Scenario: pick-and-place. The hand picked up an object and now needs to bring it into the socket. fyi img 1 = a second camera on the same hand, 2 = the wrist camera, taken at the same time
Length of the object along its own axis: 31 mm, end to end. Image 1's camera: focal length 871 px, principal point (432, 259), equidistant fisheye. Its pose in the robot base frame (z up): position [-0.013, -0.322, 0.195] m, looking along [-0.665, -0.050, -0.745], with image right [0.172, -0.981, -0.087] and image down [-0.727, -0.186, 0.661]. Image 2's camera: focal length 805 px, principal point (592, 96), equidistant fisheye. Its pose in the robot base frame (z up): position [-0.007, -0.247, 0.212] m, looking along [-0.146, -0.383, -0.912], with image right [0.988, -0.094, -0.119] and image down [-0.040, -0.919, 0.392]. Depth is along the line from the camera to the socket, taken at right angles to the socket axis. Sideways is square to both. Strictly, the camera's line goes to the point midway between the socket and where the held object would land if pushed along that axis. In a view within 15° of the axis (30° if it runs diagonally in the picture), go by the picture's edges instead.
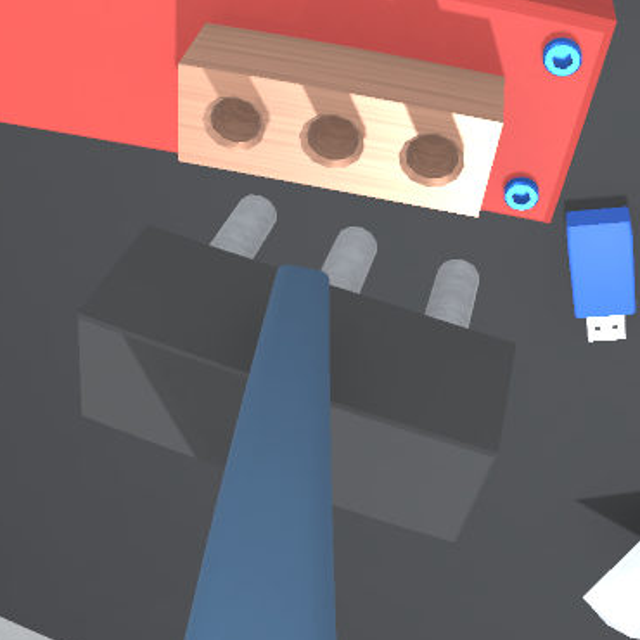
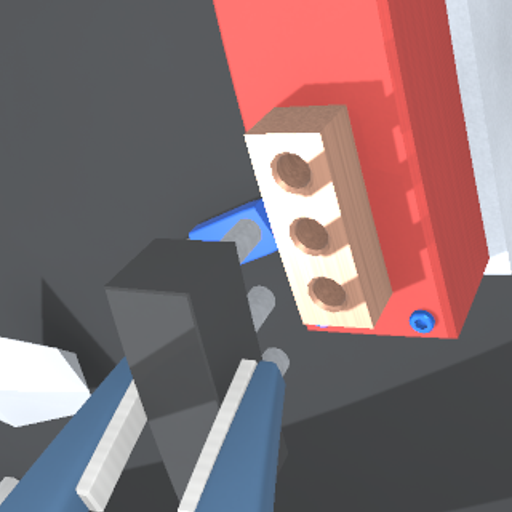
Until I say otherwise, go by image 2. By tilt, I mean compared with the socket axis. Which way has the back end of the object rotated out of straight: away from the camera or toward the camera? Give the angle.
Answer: Toward the camera, 9°
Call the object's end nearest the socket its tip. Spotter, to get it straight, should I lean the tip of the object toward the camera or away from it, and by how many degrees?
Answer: Toward the camera, 9°
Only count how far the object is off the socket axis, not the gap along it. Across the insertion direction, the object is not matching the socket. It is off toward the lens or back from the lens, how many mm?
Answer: Back from the lens, 8 mm.
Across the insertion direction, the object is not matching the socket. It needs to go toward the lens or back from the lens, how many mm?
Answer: Toward the lens, 8 mm.
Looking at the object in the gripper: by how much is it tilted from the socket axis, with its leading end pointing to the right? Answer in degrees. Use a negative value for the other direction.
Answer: 0
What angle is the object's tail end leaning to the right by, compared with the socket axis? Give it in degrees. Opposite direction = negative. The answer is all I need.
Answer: 0
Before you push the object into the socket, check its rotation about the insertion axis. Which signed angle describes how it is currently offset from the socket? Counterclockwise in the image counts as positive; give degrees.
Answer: -4°
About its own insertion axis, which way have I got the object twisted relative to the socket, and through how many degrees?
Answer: Clockwise, through 4 degrees.
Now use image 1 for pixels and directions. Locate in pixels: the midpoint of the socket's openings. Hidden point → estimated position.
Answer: (331, 141)
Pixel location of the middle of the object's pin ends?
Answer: (356, 244)
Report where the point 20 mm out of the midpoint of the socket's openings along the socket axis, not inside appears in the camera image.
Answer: (296, 252)
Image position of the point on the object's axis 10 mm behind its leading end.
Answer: (333, 296)
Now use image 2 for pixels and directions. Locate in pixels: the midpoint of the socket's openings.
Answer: (309, 236)
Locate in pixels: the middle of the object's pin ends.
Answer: (262, 298)
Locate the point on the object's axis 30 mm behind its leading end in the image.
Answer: (183, 408)
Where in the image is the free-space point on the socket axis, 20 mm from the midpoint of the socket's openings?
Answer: (256, 308)
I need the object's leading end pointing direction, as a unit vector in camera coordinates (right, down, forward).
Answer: [0.02, -0.28, 0.96]
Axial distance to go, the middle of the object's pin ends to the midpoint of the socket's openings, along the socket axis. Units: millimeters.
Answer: 11 mm
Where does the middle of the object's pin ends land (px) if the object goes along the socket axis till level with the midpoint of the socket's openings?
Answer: (289, 262)
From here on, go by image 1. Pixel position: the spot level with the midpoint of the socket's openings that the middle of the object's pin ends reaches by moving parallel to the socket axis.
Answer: (370, 187)
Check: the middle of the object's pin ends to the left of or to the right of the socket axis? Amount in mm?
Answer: Right, 6 mm
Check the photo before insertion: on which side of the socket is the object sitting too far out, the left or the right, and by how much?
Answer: The right, 6 mm
